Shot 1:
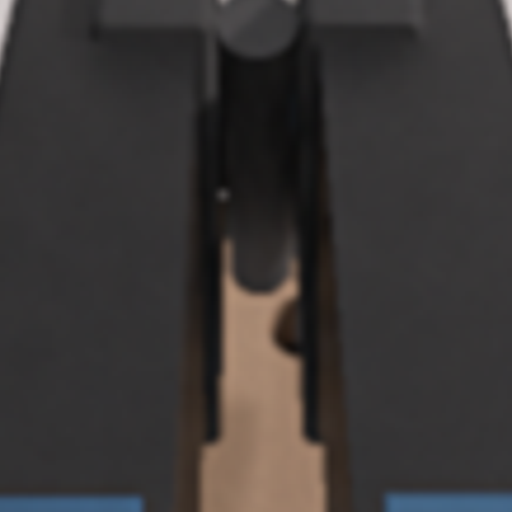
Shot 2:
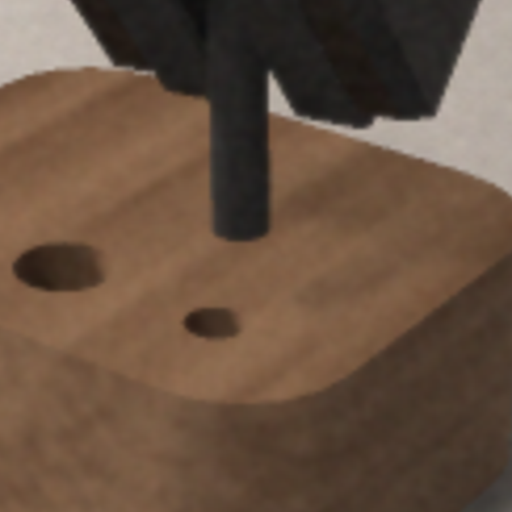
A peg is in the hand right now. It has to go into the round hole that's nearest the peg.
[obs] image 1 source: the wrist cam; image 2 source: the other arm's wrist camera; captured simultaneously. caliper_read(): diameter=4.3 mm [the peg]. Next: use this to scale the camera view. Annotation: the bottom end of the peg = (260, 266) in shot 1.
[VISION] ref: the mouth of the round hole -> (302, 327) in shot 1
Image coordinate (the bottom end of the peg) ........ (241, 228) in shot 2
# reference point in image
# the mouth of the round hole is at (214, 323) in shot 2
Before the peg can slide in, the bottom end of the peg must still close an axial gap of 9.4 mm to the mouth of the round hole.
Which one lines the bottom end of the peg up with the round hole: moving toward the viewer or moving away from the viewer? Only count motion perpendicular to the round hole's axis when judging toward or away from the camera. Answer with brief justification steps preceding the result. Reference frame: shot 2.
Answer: Shot 2: leading end at (241, 228), round hole at (214, 323)
Shot 1: leading end at (260, 266), round hole at (302, 327)
Let g be the gap along the axis, d the offset away from shot 2's camera, and s the offset to the right in shot 2
s ≈ 1.8 mm
In shot 2 it looks 7.0 mm out along the axis: 0.86 g + 0.51 d = 7.0
In shot 1 it looks 4.2 mm out along the axis: 0.34 g - 0.86 d - 0.39 s = 4.2
Solving: g = 9.3 mm, d = -2.0 mm
=> Away

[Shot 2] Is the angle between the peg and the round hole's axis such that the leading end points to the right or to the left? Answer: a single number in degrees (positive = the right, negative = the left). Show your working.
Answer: Leading end at (241, 228)
10 mm back along its center line: (238, 105)
If it were straight, that would be at (243, 107)
The difference has a component of 4.4 px to the left
At about 13.97 px/mm, that's 4.4 / 13.97 = 0.3 mm
Its top leans asin(0.3 / 10) = 2° that way, so its leading end points to the right
=> +2
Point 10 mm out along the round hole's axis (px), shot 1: (298, 275)
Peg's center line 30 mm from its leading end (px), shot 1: (257, 69)
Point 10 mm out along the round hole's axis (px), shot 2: (216, 207)
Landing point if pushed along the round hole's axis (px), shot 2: (238, 337)
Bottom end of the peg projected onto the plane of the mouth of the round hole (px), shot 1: (265, 314)

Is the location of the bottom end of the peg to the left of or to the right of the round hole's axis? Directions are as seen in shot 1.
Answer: Left
